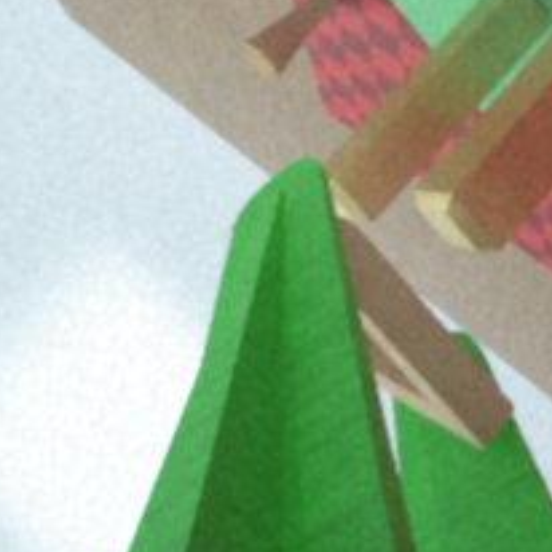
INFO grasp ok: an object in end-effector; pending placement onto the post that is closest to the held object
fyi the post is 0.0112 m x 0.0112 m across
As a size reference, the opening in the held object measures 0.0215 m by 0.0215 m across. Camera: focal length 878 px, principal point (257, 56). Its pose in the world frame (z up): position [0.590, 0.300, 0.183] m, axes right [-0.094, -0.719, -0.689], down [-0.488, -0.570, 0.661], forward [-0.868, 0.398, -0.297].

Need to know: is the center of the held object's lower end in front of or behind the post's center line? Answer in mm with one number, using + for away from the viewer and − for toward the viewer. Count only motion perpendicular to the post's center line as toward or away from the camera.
-3

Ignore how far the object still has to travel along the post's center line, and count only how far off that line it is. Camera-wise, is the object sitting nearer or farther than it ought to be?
nearer

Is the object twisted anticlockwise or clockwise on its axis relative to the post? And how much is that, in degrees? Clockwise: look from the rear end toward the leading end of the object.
0°

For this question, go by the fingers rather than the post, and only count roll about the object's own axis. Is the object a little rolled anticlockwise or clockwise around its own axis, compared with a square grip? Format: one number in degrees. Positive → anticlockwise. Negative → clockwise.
0

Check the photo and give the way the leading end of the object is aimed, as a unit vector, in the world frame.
[0.00, 0.00, -1.00]

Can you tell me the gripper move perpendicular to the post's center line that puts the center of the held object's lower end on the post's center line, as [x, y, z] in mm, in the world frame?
[-3.5, -1.2, 0.0]

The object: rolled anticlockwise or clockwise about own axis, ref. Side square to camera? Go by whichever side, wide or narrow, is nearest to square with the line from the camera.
Clockwise

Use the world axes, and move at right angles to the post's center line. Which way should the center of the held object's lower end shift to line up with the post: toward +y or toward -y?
-y

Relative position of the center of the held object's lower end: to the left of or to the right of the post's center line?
Left

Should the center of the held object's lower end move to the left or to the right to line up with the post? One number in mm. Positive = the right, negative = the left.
+2

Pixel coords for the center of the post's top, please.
(446, 228)

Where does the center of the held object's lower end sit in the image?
(374, 292)

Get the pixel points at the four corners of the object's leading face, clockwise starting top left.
(256, 196), (350, 217), (521, 412), (392, 348)

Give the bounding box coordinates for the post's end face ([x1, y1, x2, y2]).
[418, 208, 476, 250]

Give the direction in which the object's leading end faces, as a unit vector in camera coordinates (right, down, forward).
[0.69, -0.66, 0.30]

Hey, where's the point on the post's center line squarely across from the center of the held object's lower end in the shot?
(380, 305)

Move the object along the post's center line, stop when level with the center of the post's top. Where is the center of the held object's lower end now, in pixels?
(442, 215)
